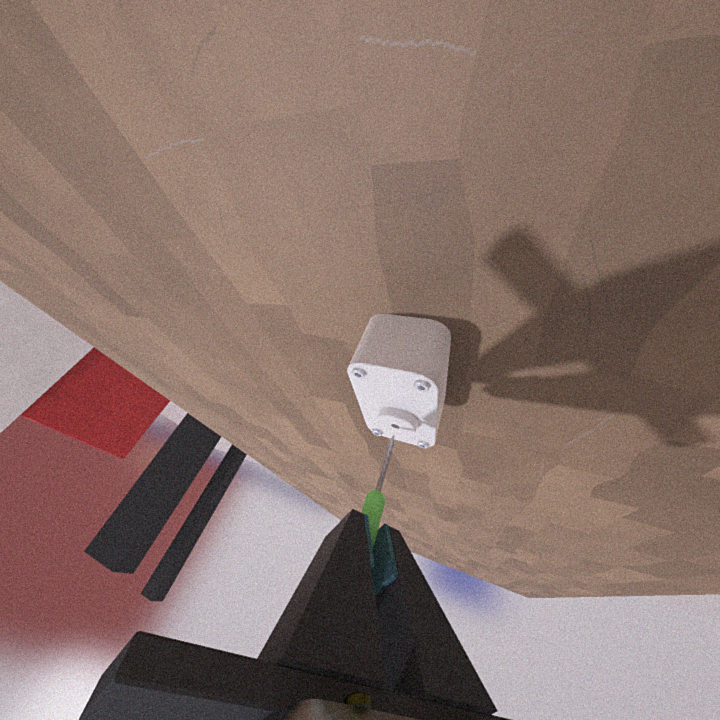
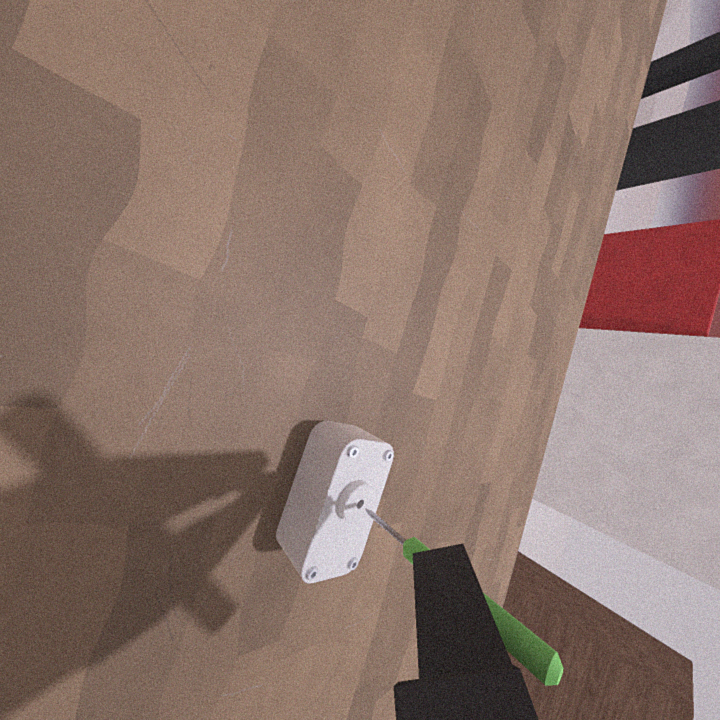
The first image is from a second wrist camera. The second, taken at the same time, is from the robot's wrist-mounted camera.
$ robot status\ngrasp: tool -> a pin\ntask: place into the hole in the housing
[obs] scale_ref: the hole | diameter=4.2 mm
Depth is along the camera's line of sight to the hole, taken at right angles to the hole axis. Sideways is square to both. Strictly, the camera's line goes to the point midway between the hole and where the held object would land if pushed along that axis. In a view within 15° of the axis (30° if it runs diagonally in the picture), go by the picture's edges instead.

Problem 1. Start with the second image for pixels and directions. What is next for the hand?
It's lined up and straight, so slide it straight in.
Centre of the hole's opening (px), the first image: (395, 426)
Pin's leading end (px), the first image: (394, 434)
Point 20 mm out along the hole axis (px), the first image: (381, 472)
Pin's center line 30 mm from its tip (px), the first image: (372, 509)
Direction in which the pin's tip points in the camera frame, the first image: [0.32, -0.79, 0.53]
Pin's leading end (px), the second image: (365, 508)
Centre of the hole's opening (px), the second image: (360, 504)
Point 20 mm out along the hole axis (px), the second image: (393, 532)
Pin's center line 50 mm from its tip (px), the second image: (472, 601)
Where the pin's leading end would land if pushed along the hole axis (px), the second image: (359, 503)
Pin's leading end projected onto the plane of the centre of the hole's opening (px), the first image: (396, 426)
